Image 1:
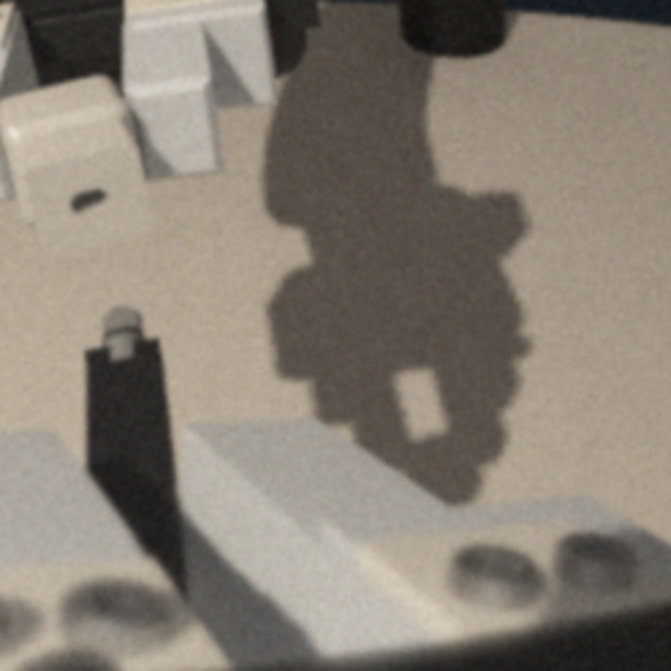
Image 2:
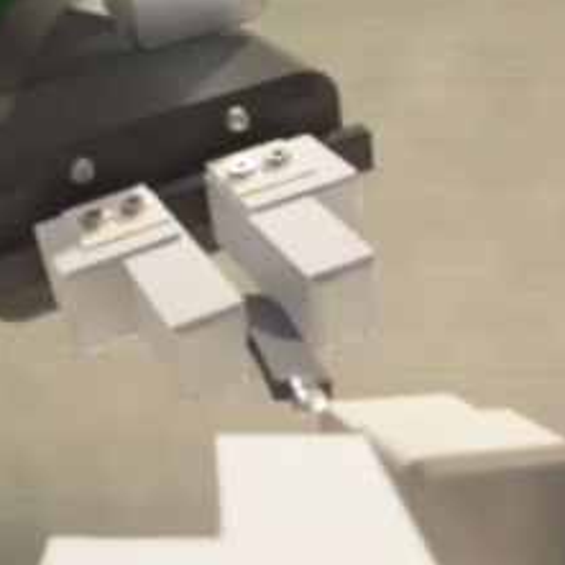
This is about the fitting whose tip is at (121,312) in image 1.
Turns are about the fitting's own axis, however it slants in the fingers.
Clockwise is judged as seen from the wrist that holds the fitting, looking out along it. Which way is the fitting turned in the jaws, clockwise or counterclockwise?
Counterclockwise

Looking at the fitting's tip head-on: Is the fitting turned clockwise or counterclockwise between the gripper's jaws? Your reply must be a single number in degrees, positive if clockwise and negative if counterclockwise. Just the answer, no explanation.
18
